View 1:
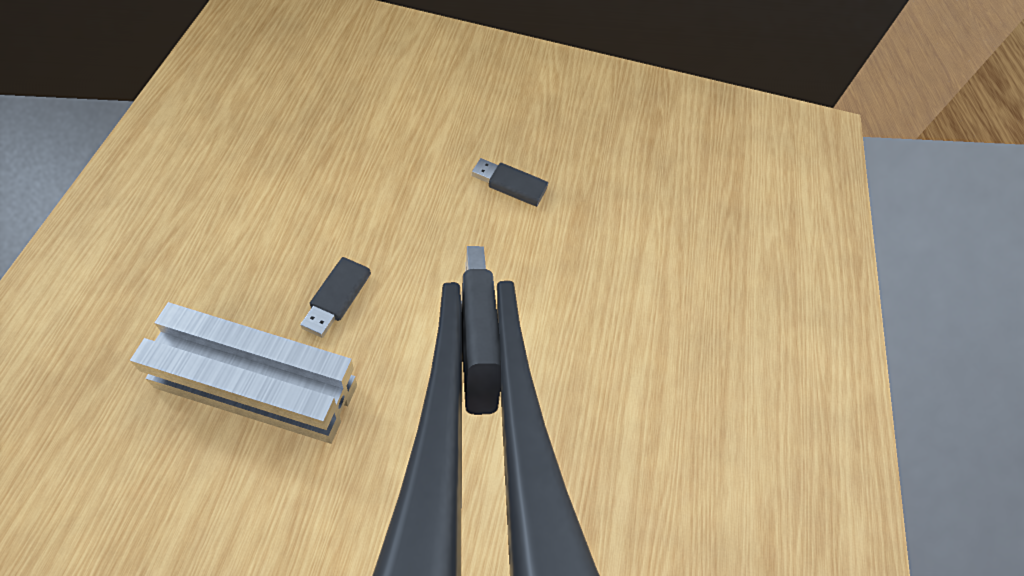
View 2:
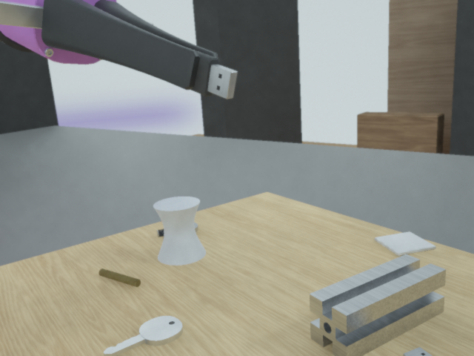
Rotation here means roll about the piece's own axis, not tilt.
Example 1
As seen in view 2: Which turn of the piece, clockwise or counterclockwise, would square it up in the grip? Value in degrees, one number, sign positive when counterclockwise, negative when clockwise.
-5

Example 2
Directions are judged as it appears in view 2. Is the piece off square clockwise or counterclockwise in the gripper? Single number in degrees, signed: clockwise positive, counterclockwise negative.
-5

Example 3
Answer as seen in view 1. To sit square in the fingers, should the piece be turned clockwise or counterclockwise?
counterclockwise

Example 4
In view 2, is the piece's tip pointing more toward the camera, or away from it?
toward

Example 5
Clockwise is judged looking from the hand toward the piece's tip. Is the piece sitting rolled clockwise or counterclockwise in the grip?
clockwise
